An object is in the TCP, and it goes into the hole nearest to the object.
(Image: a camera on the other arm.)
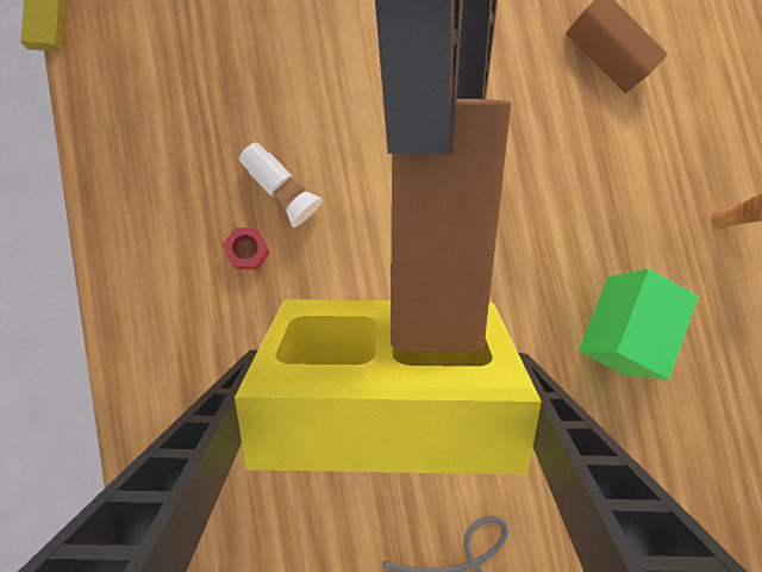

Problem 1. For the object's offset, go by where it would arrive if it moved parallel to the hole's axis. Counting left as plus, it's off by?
1.8 mm
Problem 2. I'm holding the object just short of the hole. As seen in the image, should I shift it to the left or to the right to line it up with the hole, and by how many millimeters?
To the right, 1.8 mm
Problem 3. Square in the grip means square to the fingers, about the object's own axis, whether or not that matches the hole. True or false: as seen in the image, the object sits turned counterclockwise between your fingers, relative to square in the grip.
True
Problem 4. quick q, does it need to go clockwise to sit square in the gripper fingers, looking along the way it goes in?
yes
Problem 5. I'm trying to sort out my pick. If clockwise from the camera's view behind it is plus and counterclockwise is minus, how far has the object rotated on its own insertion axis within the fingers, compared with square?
-20°
